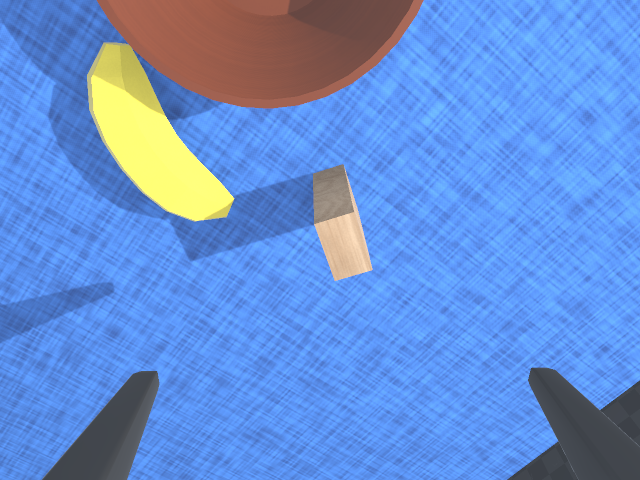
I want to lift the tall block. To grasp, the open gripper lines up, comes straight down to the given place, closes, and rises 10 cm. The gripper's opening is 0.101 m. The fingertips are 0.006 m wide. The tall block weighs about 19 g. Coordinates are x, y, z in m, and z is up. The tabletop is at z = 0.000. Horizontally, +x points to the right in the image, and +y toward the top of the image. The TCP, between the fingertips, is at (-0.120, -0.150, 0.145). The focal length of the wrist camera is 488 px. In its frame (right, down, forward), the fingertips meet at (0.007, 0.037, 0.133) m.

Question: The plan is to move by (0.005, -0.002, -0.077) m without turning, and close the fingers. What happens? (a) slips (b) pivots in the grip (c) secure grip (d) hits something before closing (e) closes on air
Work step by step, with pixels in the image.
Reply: Open fingertips: (223, 254) and (466, 254)
Their height above the table: 0.068 m
Way in: clear.
Between the pads: nothing. They close 0.002 m short of it.
Answer: e

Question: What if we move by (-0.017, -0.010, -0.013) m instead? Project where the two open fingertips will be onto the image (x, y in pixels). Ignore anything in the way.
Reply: (119, 374) and (451, 371)

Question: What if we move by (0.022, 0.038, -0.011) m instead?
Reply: (234, 230) and (621, 229)

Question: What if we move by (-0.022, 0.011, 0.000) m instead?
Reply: (65, 346) and (452, 343)
